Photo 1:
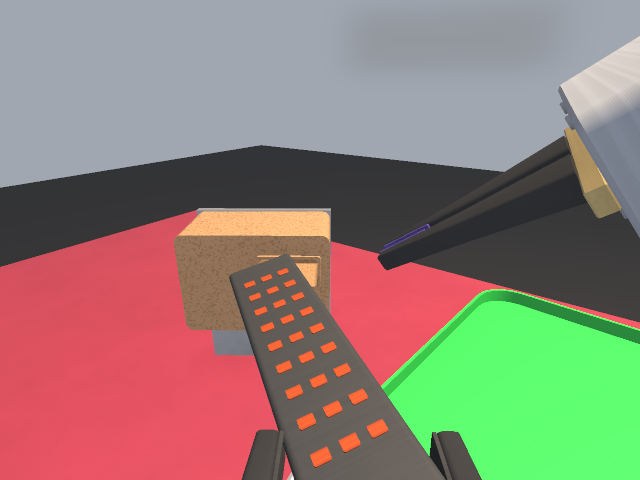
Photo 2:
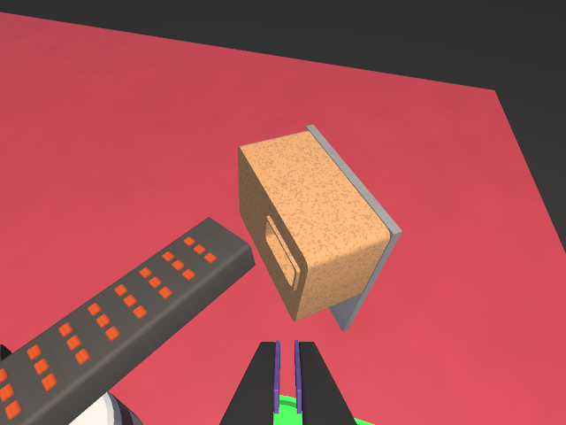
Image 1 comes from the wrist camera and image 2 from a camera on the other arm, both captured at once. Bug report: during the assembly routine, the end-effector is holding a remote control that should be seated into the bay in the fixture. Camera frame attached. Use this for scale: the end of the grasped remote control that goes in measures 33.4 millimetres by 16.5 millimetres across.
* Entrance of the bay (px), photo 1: (288, 273)
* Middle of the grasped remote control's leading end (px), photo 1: (263, 276)
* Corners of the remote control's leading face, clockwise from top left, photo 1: (227, 275), (289, 252), (296, 278), (237, 300)
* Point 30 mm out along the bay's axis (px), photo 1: (283, 299)
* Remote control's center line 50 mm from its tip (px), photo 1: (290, 331)
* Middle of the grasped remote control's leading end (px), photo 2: (231, 240)
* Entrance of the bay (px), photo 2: (279, 253)
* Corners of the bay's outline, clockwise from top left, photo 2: (266, 219), (295, 270), (291, 288), (265, 238)
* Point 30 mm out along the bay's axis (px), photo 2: (224, 272)
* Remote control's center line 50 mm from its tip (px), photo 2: (144, 307)
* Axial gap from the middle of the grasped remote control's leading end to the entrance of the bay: 22.4 mm
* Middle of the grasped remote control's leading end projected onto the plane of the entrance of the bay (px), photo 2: (271, 227)
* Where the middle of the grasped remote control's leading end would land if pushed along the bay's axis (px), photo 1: (269, 259)
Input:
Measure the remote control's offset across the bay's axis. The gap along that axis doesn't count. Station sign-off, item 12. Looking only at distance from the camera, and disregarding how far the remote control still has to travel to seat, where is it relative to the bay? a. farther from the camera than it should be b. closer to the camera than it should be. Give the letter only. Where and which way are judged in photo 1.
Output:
b
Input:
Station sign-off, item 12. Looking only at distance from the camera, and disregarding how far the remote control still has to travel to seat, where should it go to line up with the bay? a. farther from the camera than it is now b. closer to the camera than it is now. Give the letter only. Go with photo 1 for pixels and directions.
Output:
a
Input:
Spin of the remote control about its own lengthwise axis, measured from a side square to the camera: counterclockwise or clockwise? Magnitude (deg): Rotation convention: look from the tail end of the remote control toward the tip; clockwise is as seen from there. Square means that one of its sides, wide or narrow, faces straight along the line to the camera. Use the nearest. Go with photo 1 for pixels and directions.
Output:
Clockwise, 6.9°
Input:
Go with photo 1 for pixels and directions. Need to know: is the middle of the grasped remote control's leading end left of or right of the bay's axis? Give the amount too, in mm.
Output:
Left, 12.9 mm
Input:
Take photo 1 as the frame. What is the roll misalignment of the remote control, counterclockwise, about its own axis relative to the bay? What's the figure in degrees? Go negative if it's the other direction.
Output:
12.5
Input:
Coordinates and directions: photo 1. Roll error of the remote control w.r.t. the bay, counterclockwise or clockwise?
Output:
Counterclockwise
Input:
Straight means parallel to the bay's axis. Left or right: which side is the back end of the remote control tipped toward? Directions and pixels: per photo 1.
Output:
Right
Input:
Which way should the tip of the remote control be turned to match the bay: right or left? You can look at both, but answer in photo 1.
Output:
Right
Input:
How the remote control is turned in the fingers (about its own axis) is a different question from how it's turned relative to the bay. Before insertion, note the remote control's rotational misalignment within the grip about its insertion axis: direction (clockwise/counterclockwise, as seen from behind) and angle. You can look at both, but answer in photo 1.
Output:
Counterclockwise, 11.8°
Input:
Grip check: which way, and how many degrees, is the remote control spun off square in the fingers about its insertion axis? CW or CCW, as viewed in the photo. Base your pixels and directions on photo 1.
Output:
CCW 11.8°
